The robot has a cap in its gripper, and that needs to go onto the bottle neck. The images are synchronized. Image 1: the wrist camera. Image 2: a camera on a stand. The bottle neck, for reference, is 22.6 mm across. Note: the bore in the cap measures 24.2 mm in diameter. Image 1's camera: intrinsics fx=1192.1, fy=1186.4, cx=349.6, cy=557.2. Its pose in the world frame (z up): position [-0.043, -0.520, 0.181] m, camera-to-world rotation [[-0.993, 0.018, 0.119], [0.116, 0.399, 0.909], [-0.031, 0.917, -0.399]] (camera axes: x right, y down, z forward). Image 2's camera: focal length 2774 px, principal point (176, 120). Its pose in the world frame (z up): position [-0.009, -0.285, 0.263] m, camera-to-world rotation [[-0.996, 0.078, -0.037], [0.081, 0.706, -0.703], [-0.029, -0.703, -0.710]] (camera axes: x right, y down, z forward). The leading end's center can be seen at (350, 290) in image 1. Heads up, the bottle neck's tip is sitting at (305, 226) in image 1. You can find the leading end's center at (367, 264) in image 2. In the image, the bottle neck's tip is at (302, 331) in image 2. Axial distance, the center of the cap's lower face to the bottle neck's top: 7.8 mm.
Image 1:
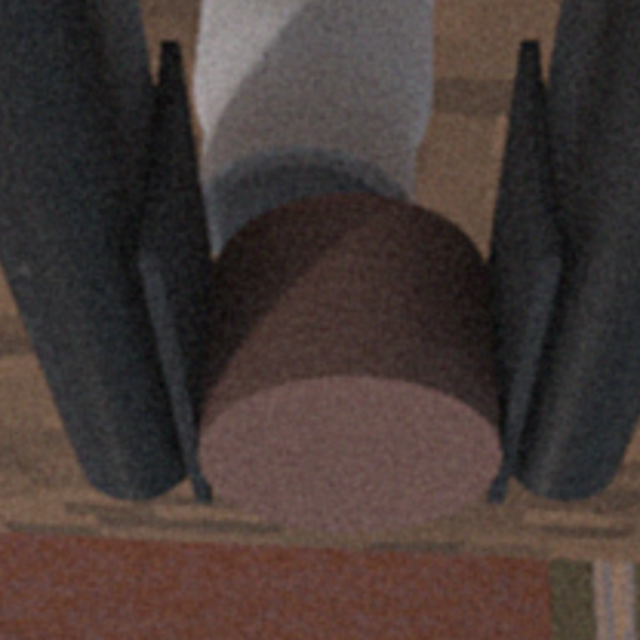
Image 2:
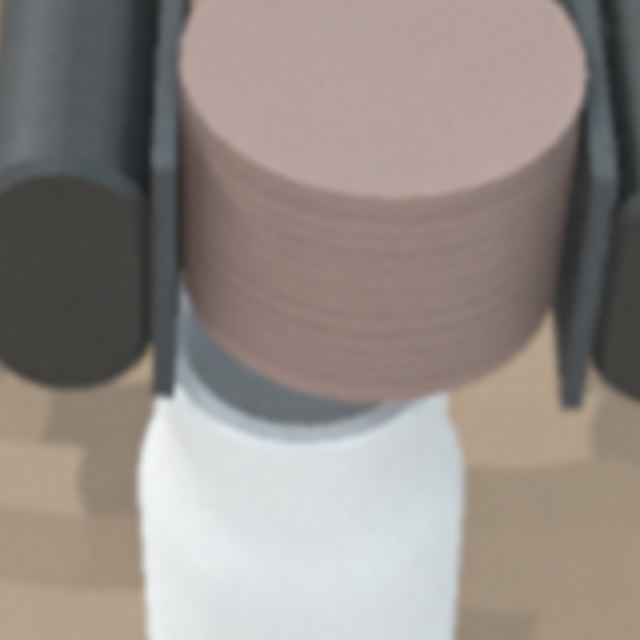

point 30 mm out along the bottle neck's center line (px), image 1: (291, 484)
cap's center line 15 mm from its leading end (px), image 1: (350, 415)
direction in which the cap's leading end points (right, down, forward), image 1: [0.00, -0.90, 0.44]
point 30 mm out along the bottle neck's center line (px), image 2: (304, 49)
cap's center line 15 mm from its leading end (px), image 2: (378, 115)
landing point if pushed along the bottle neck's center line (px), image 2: (365, 332)
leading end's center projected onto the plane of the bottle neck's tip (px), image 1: (352, 228)

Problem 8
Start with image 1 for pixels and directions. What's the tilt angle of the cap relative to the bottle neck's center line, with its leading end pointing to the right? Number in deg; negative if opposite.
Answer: -2

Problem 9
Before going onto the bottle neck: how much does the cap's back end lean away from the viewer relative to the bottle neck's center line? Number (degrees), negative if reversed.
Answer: -3

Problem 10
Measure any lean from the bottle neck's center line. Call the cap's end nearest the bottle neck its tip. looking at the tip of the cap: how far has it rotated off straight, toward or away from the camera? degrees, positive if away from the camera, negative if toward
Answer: +3°

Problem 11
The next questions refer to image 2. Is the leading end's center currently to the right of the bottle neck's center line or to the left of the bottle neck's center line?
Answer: right
